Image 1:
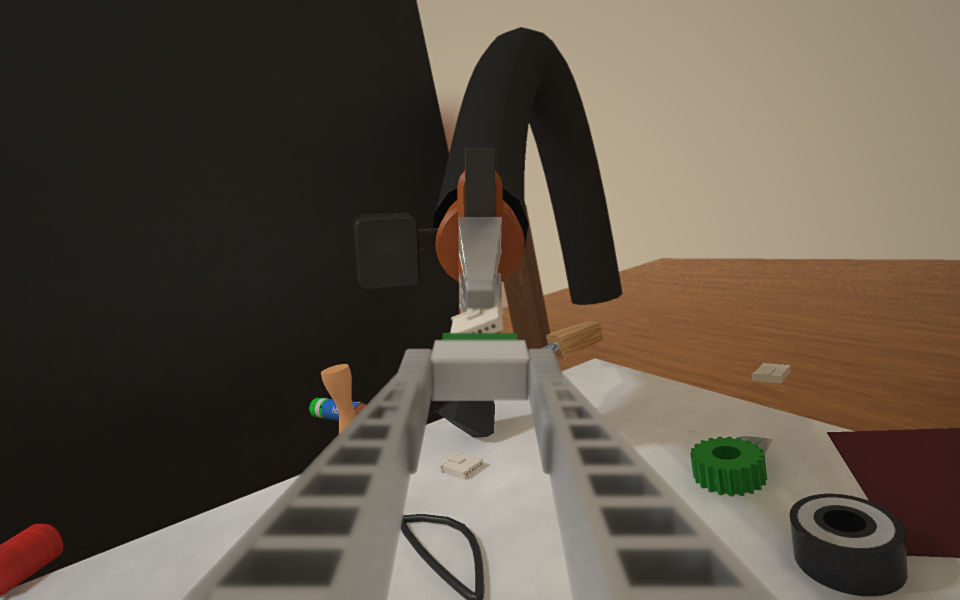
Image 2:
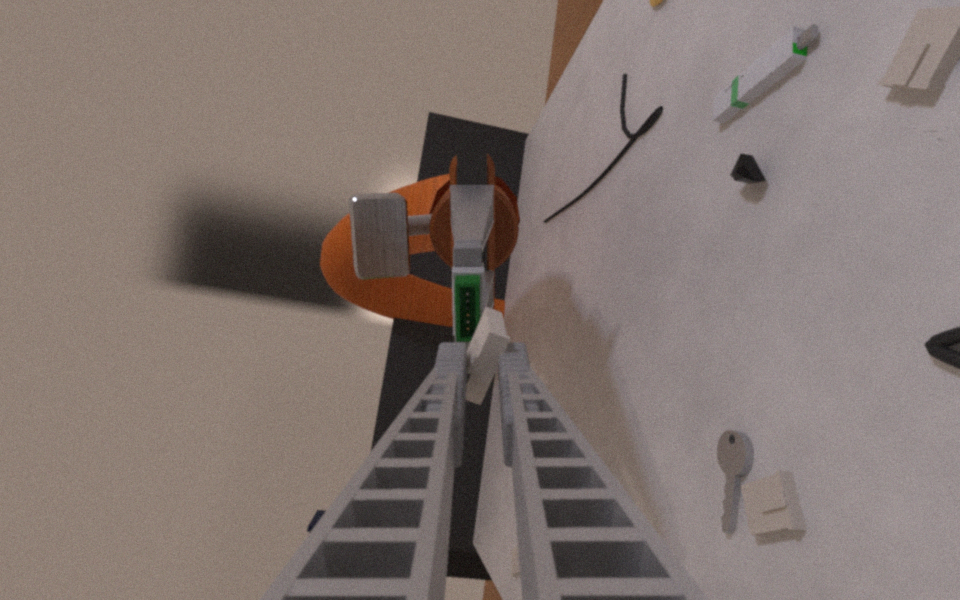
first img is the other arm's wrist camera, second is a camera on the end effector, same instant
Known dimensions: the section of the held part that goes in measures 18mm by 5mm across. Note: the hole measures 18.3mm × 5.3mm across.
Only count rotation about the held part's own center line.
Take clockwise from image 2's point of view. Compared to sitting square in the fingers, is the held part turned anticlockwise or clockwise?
clockwise
